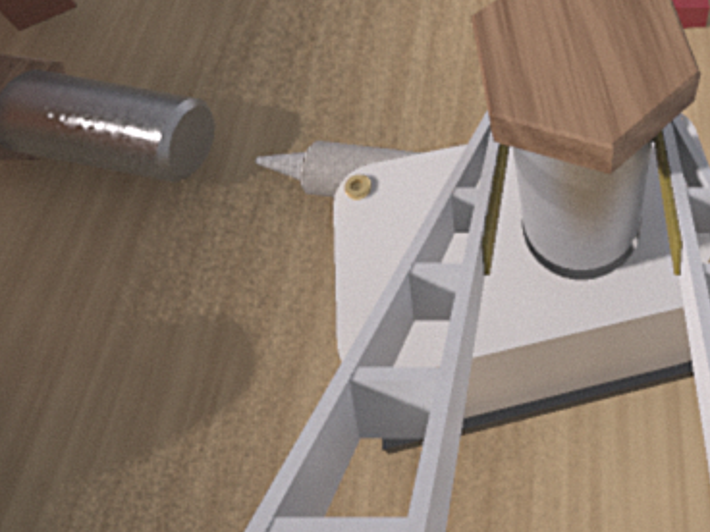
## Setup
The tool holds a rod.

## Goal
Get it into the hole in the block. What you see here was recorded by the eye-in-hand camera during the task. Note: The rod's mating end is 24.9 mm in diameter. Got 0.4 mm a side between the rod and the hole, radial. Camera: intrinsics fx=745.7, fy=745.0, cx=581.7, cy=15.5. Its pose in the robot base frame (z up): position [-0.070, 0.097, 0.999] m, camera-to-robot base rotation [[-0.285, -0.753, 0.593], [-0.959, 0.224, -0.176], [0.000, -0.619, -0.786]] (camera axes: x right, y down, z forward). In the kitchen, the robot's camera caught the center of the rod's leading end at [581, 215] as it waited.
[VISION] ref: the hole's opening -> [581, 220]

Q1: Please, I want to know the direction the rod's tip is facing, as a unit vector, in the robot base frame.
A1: [0.00, 0.00, -1.00]
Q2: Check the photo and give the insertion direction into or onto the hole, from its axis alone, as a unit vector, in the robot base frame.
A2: [0.00, 0.00, -1.00]
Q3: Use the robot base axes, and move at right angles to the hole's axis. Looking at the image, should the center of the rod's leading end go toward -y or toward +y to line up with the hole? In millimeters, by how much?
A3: 0.0 mm
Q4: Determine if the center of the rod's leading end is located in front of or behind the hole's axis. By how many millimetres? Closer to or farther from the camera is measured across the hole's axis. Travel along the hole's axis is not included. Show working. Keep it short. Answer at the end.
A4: Tip at [581, 215], hole at [581, 220]
Gap along the axis ≈ 2.7 mm
Pushed straight in, it lands at [581, 220]
Its miss has a component of 0.4 px away from the viewer
Scale that way ≈ 4.42 px/mm
Offset = 0.4 / 4.42 = 0.1 mm
Final answer: behind, 0.1 mm
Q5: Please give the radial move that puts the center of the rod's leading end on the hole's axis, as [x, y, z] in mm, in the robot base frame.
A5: [-0.1, 0.0, 0.0]
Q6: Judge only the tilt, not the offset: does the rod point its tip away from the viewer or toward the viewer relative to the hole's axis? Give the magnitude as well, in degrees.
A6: 0°
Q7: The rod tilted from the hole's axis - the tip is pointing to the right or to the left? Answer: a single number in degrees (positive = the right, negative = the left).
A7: 0
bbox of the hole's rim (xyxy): [522, 166, 640, 280]
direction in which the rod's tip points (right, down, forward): [0.00, 0.62, 0.79]
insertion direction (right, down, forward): [0.00, 0.62, 0.79]
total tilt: 0°
